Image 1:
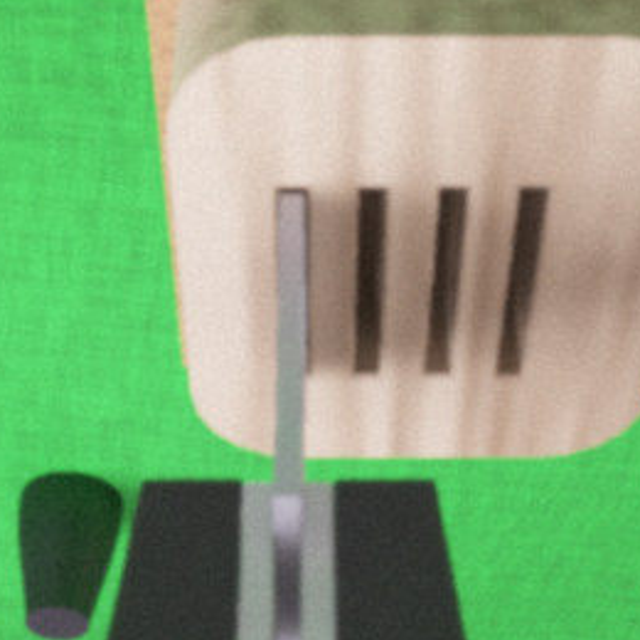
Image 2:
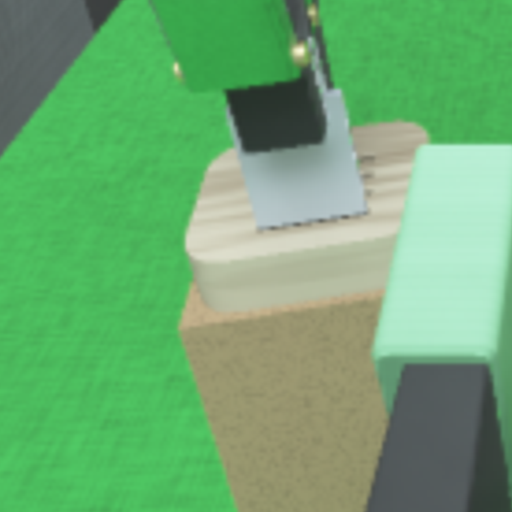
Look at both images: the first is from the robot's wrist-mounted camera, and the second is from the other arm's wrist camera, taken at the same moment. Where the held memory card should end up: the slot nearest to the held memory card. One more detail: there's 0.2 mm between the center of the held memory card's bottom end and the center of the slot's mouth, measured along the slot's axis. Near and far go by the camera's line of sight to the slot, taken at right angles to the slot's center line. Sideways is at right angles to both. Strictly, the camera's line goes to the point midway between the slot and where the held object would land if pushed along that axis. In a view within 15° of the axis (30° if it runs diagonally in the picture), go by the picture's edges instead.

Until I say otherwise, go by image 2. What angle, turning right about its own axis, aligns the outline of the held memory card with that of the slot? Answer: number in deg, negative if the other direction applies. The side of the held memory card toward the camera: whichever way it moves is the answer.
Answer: 0
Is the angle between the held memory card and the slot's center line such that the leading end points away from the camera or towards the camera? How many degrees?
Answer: 0°
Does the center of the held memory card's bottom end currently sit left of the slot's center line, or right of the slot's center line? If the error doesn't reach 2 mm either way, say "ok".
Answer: ok
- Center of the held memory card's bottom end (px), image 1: (293, 290)
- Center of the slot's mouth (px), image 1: (293, 289)
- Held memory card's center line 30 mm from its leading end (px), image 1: (289, 568)
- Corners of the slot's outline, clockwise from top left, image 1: (276, 188), (307, 188), (308, 376), (282, 376)
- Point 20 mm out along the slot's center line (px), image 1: (291, 465)
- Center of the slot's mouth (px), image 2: (313, 218)
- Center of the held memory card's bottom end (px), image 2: (313, 218)
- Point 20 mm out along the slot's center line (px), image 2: (295, 145)
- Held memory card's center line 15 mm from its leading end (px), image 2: (299, 163)
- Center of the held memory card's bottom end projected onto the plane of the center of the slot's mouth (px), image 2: (313, 218)
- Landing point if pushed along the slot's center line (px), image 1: (293, 289)
